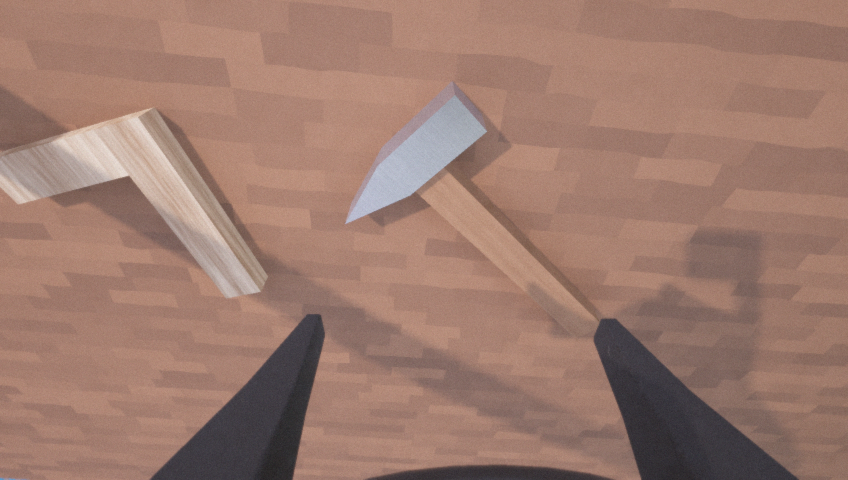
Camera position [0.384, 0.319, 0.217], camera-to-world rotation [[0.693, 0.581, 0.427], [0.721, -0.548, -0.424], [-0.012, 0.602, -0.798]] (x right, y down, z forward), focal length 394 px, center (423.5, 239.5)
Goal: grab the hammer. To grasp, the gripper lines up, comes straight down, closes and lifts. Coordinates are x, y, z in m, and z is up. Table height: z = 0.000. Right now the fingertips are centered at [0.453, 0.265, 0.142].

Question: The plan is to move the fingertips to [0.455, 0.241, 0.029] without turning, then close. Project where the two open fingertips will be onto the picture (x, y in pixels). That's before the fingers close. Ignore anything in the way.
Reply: [343, 184] and [486, 186]

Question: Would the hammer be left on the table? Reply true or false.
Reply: true

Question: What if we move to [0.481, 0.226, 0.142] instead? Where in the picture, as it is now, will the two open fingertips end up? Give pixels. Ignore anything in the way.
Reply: [317, 411] and [536, 415]
